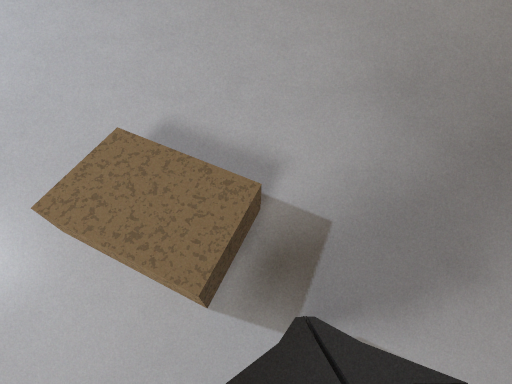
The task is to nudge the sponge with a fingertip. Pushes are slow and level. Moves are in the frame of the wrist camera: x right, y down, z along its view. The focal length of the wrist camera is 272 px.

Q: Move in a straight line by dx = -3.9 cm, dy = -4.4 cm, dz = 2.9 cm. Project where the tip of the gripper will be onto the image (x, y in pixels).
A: (221, 219)

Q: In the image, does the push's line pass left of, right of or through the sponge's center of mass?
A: Right of it

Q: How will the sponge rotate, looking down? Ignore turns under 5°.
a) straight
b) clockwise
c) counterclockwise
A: c

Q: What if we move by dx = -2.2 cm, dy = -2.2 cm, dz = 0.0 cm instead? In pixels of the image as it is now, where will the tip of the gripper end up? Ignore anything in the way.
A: (251, 279)

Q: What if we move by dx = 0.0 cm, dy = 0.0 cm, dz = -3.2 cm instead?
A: (323, 383)

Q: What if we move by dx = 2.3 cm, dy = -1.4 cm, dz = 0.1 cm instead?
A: (358, 297)

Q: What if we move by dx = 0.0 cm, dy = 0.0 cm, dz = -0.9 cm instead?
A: (308, 342)
